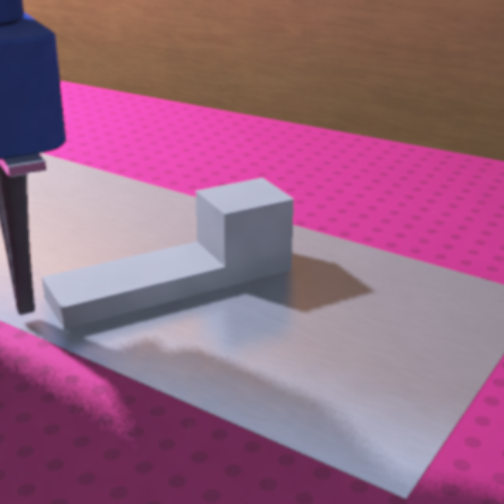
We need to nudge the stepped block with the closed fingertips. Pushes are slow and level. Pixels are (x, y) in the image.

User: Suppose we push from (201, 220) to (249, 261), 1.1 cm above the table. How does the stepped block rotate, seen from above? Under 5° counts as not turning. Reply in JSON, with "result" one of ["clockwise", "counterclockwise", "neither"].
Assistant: {"result": "clockwise"}
